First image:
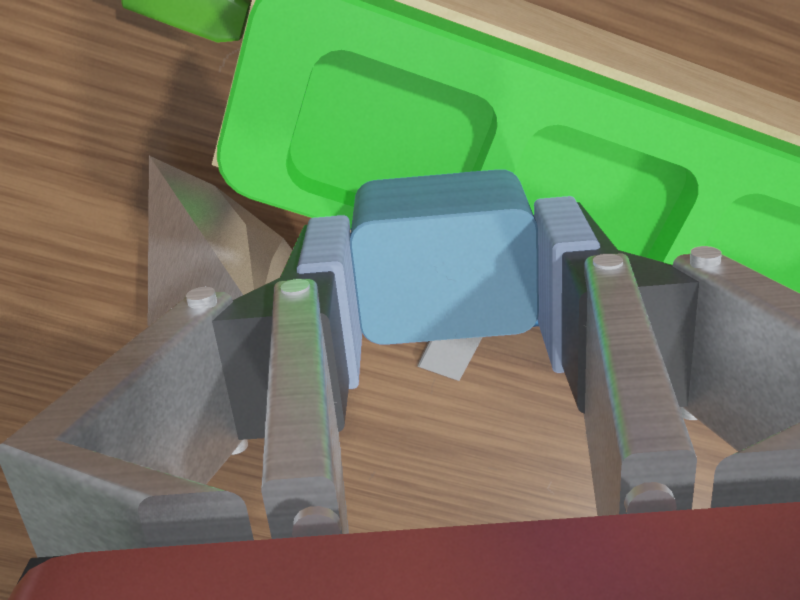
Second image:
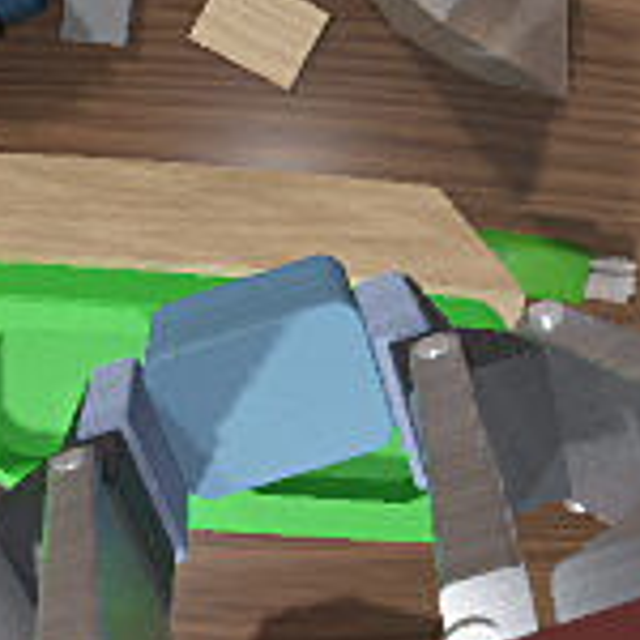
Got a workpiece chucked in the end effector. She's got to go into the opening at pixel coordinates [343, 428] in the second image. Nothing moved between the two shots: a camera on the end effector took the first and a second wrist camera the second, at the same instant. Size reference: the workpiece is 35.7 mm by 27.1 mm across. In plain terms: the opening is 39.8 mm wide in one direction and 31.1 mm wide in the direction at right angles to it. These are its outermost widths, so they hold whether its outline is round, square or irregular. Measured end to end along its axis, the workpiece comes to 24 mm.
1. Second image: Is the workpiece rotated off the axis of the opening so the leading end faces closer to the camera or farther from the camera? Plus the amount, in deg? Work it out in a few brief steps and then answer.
If it were straight, the workpiece would be seen about 23° from end-on
It's seen about 23° from end-on
Its back end leans 23 - 23 = 0°
Answer: 0°
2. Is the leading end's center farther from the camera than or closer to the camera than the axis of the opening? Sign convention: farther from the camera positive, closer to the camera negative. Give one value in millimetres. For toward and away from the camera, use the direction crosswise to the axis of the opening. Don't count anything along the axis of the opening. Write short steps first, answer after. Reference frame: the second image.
The second image: leading end at (263, 346), opening at (343, 428)
The first image: leading end at (440, 232), opening at (390, 145)
Let g be the gap along the axis, d the offset away from the second image's camera, and s the offset to the right in the second image
s ≈ -11.4 mm
In the second image it looks -17.5 mm out along the axis: 0.48 g + 0.87 d + 0.06 s = -17.5
In the first image it looks 18.7 mm out along the axis: 0.3 g - 0.96 d - 0.01 s = 18.7
Solving: g = 0.0 mm, d = -19.3 mm
Answer: -19.3
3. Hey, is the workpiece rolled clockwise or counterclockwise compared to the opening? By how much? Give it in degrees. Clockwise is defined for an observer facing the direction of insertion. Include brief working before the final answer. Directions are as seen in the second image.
Across its leading end, its midline runs from (170, 376) to (356, 316)
Matched to the opening, that would run from (165, 339) to (359, 354)
So it's rolled about 24° counterclockwise
Answer: 24° counterclockwise
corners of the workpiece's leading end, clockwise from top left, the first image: (354, 182), (518, 168), (521, 279), (367, 291)
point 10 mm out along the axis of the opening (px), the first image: (390, 160)
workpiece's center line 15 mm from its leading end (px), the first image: (444, 261)
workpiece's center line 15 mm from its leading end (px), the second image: (267, 382)
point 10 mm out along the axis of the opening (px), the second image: (350, 454)
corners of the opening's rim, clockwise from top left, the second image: (245, 342), (461, 360), (431, 505), (229, 492)
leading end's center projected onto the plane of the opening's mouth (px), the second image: (263, 346)
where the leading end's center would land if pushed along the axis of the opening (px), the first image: (440, 232)
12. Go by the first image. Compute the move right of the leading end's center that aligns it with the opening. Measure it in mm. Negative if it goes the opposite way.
-9.4
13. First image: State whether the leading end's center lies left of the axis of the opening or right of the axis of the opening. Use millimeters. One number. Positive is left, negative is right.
-9.4
